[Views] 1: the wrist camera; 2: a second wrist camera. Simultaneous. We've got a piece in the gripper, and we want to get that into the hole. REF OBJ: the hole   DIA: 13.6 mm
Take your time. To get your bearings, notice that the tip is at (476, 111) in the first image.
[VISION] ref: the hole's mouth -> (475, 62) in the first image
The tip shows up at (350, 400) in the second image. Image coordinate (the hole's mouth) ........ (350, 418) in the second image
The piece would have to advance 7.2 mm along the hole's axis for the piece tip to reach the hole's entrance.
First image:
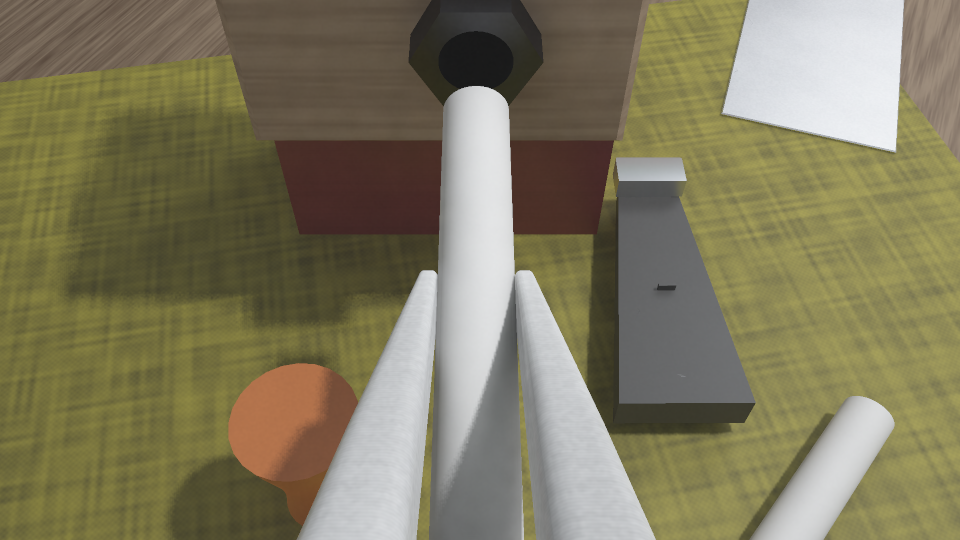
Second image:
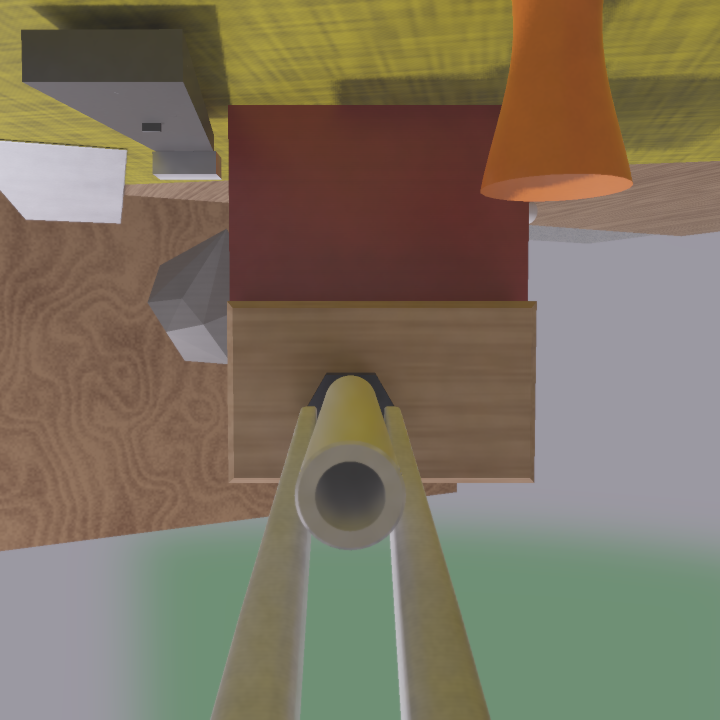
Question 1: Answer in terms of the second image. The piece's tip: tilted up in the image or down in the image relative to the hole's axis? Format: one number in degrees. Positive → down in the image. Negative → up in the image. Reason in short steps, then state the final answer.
Tip at (350, 400)
50 mm back along its center line: (350, 437)
If it were straight, that would be at (350, 437)
The difference has a component of 0.7 px up in the image
At about 6.2 px/mm, that's 0.7 / 6.2 = 0.1 mm
Its back end leans asin(0.1 / 50) = 0° that way
Answer: 0

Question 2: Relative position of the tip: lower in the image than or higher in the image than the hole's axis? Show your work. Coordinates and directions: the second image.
Tip at (350, 400), hole at (350, 418)
Gap along the axis ≈ 7.2 mm
Pushed straight in, it lands at (350, 397)
Its miss has a component of 21.2 px up in the image
Scale that way ≈ 4.1 px/mm
Offset = 21.2 / 4.1 = 5.2 mm
Answer: Higher
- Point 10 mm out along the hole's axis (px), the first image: (475, 99)
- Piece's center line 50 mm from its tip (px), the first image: (476, 349)
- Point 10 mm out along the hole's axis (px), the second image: (350, 424)
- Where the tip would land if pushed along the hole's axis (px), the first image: (476, 84)
